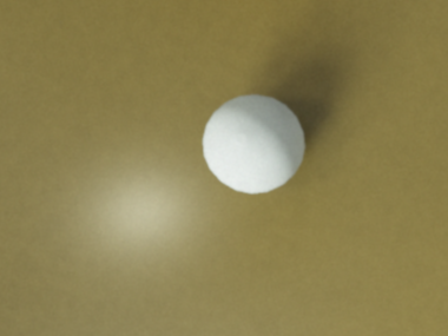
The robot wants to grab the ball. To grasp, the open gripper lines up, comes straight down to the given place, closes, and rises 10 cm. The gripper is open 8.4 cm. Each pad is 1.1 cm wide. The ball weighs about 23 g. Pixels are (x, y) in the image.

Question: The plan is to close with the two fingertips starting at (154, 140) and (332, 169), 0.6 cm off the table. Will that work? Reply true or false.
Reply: true
